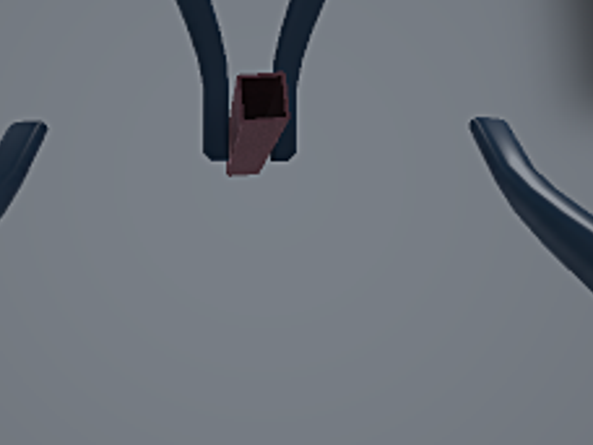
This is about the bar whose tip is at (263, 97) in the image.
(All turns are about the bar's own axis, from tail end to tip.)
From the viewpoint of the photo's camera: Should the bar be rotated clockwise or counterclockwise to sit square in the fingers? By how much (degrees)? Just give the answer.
Clockwise, 4.8°
